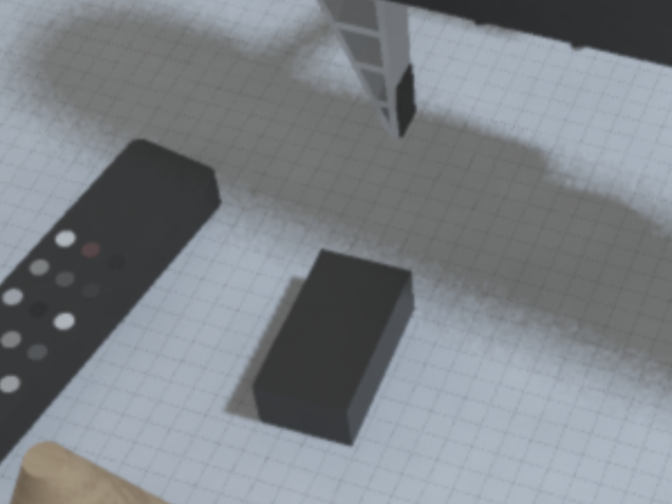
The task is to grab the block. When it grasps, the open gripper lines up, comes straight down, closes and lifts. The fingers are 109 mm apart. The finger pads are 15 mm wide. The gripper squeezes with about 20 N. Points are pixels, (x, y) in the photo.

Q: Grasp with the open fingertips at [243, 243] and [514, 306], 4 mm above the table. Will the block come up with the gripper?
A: No
